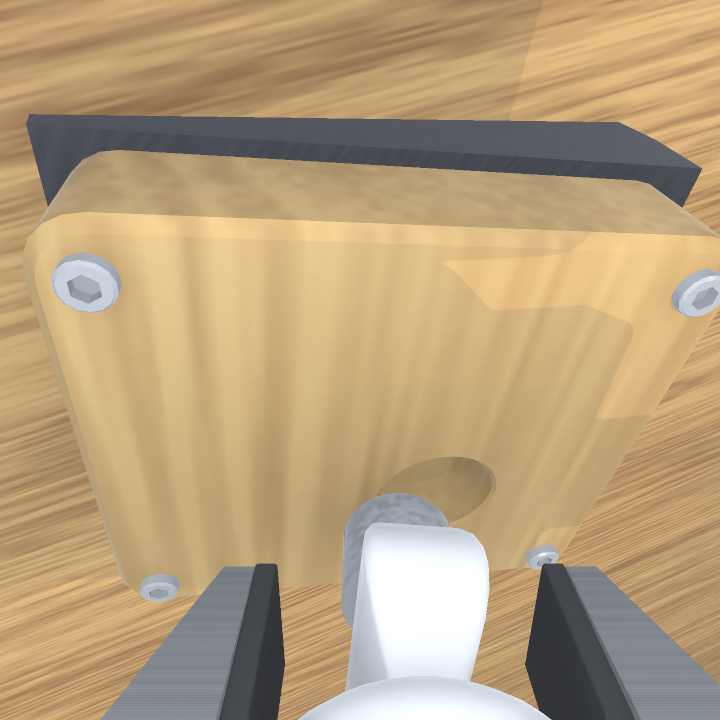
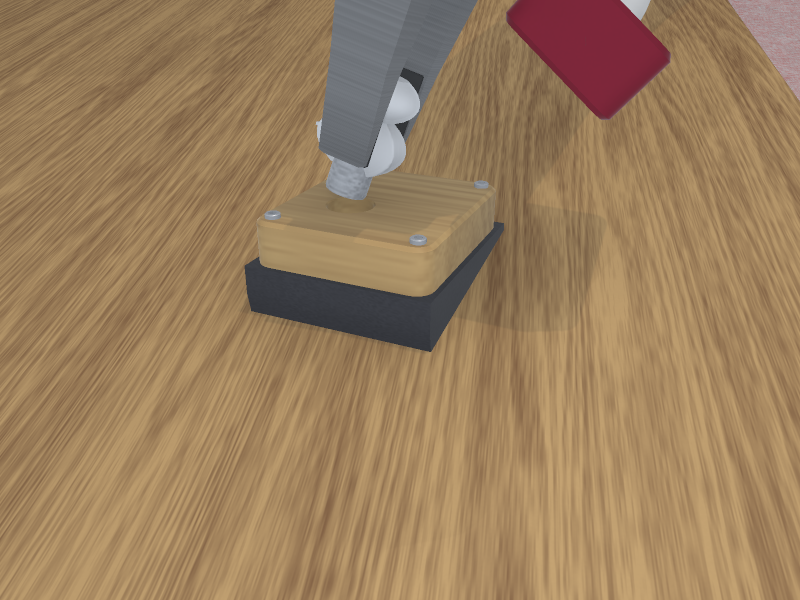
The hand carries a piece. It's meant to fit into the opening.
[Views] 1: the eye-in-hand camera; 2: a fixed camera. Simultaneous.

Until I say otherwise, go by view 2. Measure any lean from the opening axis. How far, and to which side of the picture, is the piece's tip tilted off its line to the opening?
18.9° to the left
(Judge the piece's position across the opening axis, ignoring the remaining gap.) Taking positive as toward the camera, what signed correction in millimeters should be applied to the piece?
+7 mm
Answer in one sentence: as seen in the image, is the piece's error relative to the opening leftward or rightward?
Its error is leftward.
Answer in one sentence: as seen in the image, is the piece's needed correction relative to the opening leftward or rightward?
Its needed correction is rightward.
